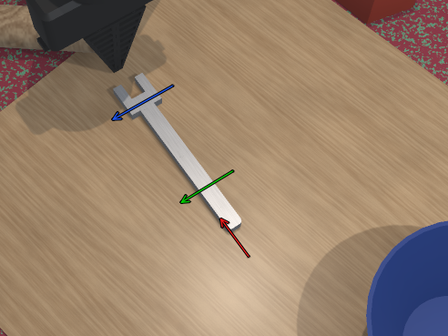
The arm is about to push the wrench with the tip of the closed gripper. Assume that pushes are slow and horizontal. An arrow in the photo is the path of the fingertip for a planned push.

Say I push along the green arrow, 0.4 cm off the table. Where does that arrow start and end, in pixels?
From [232, 171] to [181, 202]

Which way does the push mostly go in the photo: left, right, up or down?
left

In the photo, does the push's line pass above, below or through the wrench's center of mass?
Below it

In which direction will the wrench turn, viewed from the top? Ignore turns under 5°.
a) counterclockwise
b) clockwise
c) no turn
b
